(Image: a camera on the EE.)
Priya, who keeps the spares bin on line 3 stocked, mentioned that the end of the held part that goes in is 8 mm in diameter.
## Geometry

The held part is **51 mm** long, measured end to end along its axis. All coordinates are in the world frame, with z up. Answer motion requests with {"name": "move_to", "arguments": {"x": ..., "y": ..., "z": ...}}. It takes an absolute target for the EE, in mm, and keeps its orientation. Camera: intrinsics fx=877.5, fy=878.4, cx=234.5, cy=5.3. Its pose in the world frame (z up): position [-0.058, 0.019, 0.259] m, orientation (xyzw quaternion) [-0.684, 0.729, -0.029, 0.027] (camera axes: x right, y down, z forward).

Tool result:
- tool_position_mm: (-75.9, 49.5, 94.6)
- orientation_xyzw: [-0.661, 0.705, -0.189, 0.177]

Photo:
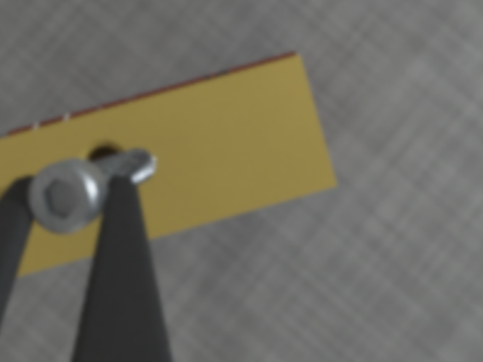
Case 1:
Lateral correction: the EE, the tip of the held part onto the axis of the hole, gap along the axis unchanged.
{"name": "move_to", "arguments": {"x": -75.9, "y": 57.9, "z": 94.6}}
